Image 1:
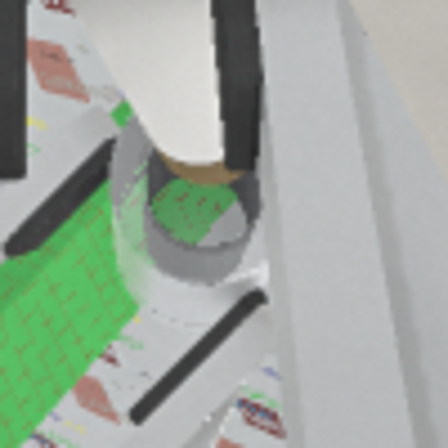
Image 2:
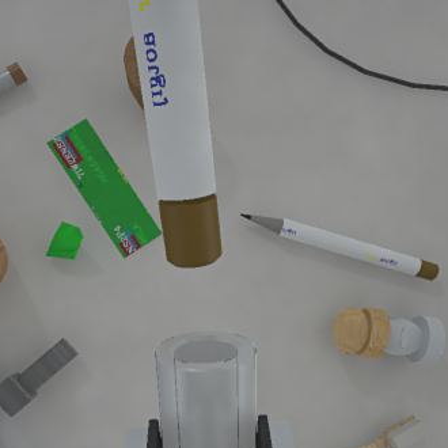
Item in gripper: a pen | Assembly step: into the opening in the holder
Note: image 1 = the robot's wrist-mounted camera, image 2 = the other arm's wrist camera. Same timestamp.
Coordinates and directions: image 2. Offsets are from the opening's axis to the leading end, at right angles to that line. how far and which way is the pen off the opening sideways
1.4 mm left
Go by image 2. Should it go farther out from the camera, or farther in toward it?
Farther in toward the camera, 1.0 mm.
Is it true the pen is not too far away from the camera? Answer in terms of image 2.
No
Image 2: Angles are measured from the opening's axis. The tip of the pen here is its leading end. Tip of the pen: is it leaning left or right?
Right.
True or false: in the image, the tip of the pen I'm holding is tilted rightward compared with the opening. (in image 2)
True
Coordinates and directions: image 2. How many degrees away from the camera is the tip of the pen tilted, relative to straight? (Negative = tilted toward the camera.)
5°
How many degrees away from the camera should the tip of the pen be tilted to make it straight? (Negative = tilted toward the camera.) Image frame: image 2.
-5°
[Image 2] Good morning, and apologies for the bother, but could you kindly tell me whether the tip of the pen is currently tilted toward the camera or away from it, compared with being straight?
Away
